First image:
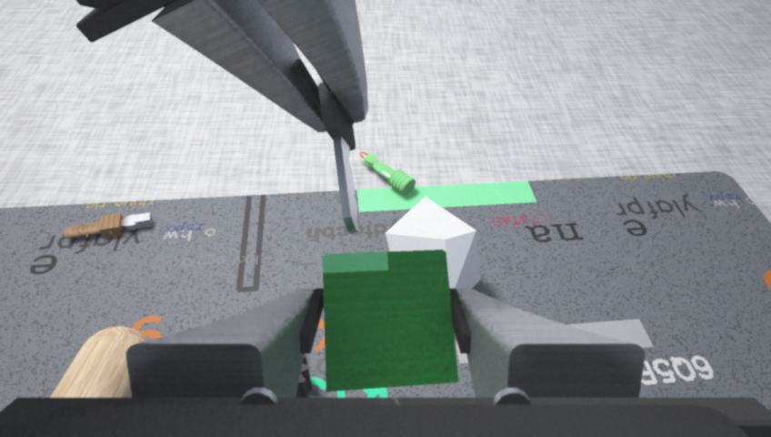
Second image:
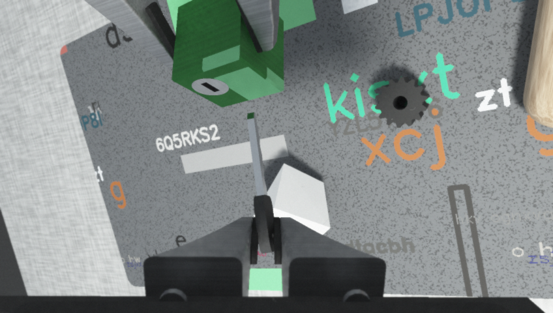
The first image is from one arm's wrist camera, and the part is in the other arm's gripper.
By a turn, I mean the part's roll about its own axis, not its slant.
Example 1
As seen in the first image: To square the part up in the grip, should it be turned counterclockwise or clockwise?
Counterclockwise

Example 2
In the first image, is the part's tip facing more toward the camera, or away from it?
Toward

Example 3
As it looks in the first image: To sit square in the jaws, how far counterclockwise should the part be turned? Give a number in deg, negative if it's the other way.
9
